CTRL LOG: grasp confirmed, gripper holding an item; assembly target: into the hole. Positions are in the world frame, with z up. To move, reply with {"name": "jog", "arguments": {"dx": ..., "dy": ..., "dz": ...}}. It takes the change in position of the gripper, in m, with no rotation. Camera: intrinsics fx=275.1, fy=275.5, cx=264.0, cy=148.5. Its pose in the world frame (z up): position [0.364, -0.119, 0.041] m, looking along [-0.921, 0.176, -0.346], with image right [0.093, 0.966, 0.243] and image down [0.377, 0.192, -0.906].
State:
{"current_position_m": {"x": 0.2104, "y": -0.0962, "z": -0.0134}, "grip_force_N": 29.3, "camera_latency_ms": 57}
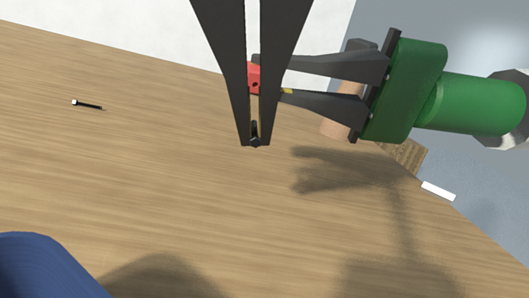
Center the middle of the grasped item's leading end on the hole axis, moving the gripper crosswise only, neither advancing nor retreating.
{"name": "jog", "arguments": {"dx": 0.0017, "dy": 0.0038, "dz": 0.0102}}
